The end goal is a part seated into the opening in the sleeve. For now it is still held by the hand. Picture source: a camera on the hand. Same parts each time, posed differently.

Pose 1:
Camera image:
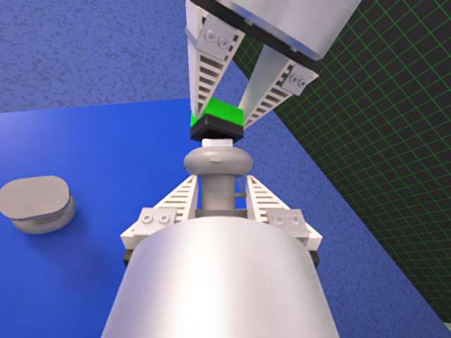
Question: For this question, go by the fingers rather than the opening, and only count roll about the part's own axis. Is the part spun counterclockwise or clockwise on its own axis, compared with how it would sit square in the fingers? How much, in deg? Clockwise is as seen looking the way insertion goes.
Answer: 3° counterclockwise

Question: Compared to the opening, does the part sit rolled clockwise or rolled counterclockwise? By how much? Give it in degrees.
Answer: 36° counterclockwise
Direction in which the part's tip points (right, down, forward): [0.00, -0.99, 0.15]
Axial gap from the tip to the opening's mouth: 4.6 mm

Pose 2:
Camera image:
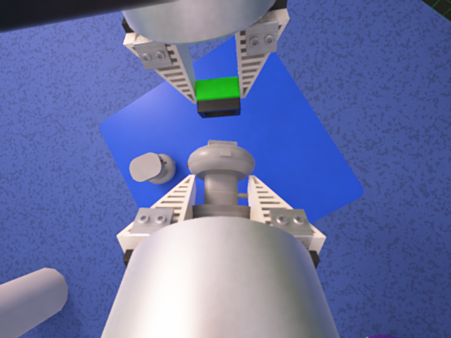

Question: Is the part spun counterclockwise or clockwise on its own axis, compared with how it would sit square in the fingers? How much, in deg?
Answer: 7° clockwise

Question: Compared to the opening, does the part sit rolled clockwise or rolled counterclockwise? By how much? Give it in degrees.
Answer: 12° clockwise
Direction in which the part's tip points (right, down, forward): [0.01, -0.94, 0.33]
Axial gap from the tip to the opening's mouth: 25.7 mm
